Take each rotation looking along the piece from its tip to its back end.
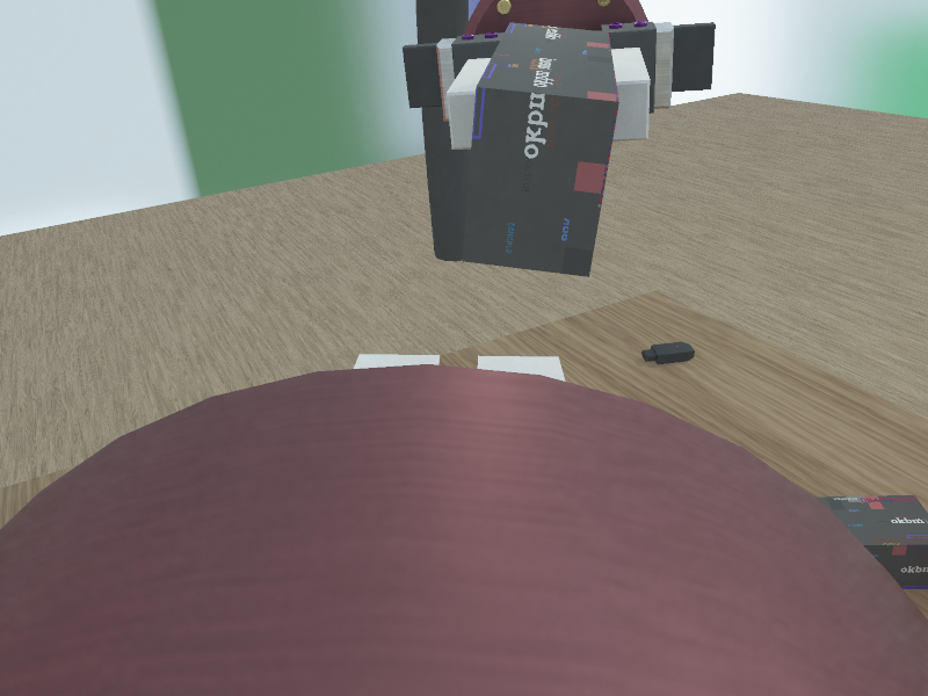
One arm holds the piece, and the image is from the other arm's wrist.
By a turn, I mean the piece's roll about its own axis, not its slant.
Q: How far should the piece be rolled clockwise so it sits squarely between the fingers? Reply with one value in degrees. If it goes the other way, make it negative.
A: -9
